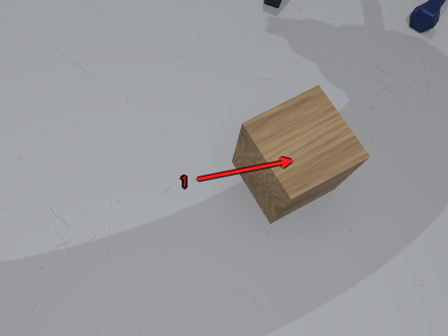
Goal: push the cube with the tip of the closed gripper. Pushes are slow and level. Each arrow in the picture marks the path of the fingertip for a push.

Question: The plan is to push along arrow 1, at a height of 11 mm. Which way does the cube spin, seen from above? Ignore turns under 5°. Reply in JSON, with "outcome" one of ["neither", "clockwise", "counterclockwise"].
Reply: {"outcome": "clockwise"}
